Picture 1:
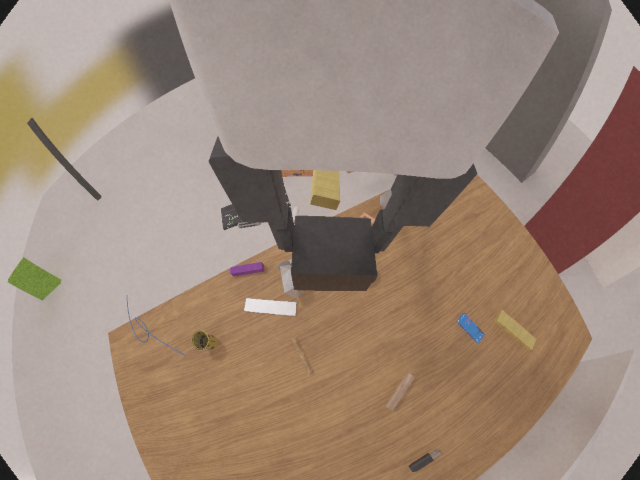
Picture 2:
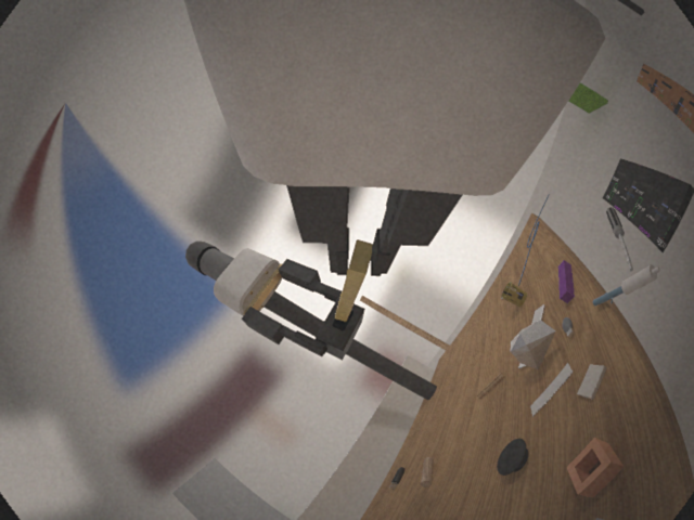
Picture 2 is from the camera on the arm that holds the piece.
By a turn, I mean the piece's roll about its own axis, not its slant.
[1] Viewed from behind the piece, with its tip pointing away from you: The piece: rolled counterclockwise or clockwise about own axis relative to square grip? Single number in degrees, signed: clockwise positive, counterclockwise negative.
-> 12.8
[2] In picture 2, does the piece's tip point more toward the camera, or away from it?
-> Away
